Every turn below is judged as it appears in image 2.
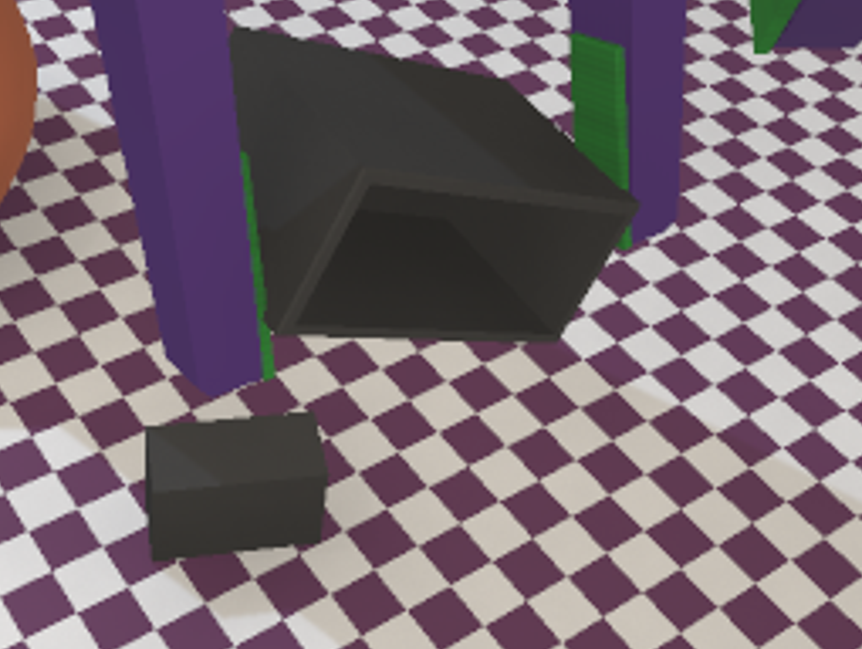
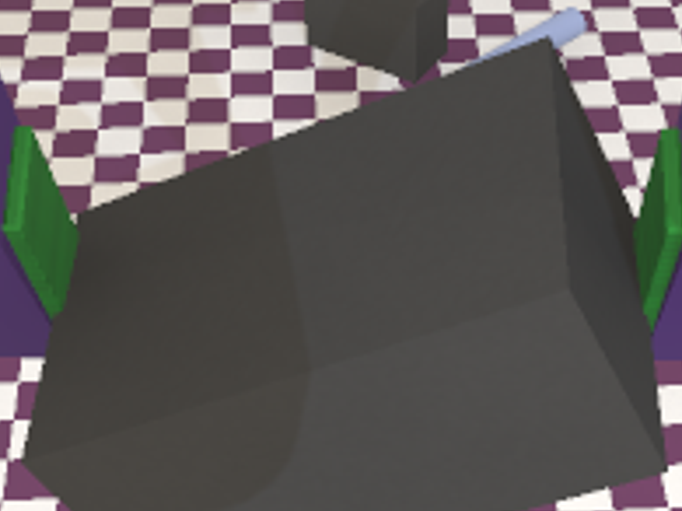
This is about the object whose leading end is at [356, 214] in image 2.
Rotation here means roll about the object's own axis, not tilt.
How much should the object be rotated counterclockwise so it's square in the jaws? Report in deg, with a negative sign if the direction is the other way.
-25
